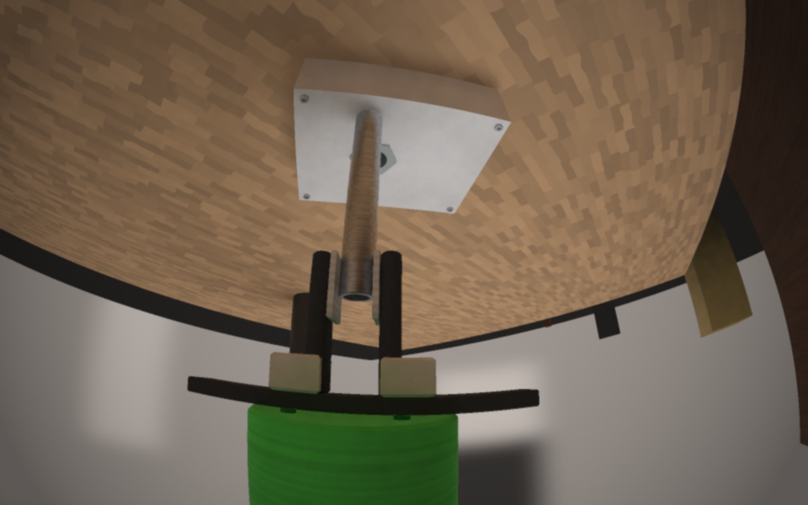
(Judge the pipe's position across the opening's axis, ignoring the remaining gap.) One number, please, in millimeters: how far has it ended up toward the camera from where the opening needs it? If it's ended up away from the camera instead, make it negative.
+31.7 mm

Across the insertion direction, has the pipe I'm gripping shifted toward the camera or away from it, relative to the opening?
It has shifted toward the camera.

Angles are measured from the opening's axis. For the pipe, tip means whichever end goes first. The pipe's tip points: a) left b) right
b

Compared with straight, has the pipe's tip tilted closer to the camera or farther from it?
Closer to the camera.

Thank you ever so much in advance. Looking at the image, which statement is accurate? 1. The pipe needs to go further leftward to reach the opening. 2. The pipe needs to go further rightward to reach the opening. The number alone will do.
2

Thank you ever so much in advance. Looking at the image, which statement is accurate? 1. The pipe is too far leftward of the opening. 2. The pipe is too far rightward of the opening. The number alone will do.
1

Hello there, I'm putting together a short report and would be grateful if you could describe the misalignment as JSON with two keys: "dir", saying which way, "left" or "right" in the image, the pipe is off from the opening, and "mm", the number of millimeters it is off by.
{"dir": "left", "mm": 3.0}
